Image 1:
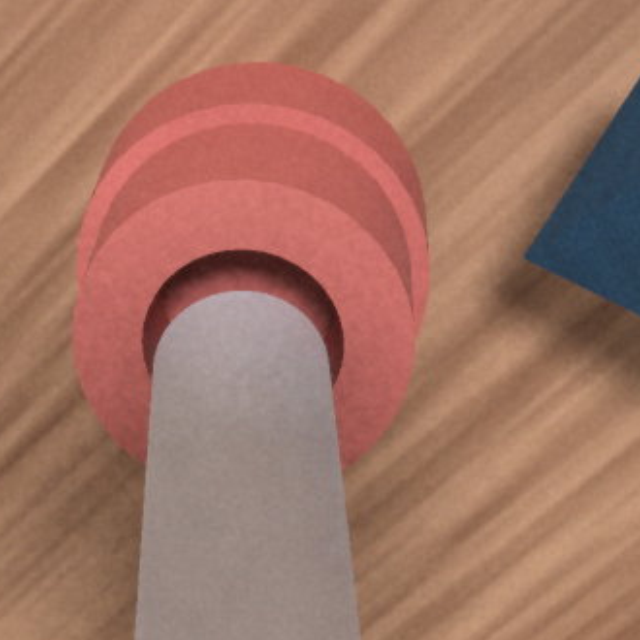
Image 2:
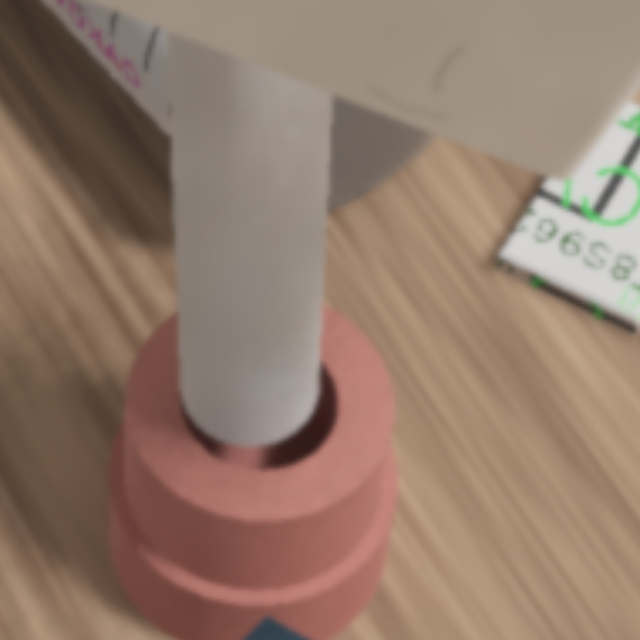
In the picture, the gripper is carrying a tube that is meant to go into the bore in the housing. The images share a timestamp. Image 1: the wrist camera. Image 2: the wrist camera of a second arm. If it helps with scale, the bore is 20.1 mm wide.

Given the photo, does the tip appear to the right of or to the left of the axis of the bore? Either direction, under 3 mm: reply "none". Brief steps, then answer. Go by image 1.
Tip at [241, 372], bore at [242, 345]
Gap along the axis ≈ 3.2 mm
Pushed straight in, it lands at [243, 359]
Its miss has a component of 2.0 px to the right
Scale that way ≈ 10.08 px/mm
Offset = 2.0 / 10.08 = 0.2 mm
Answer: none
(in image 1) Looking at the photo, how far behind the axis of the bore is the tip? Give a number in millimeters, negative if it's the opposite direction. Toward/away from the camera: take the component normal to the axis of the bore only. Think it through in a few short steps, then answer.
Image 1: tip at [241, 372], bore at [242, 345]
Image 2: tip at [249, 384], bore at [259, 401]
Let g be the gap along the axis, d the offset away from image 1's camera, and s the offset to the right in image 1
s ≈ 0.2 mm
In image 1 it looks 2.6 mm out along the axis: 0.4 g + 0.92 d = 2.6
In image 2 it looks -1.5 mm across the axis (right is positive): -0.94 d - 0.33 s = -1.5
Solving: g = 3.0 mm, d = 1.5 mm
Answer: 1.5
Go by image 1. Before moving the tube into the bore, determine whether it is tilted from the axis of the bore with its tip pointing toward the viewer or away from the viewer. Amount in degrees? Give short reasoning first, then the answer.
If it were straight, the tube would be seen about 24° from end-on
It's seen about 25° from end-on
Its tail end leans 25 - 24 = 1° away from the viewer, so its tip points toward the viewer
Answer: 1 deg toward
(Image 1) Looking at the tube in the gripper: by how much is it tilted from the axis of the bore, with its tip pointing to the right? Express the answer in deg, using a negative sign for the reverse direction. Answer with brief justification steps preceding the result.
Tip at [241, 372]
30 mm back along its center line: [244, 525]
If it were straight, that would be at [221, 518]
The difference has a component of 24.3 px to the right
At about 11.83 px/mm, that's 24.3 / 11.83 = 2.1 mm
Its tail end leans asin(2.1 / 30) = 4° that way, so its tip points to the left
Answer: -4
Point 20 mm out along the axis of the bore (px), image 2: [267, 313]
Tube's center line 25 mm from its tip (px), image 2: [249, 281]
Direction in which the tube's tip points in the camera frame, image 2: [0.02, 0.60, 0.80]
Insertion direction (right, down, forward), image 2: [-0.02, 0.64, 0.77]
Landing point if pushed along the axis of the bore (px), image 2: [248, 397]
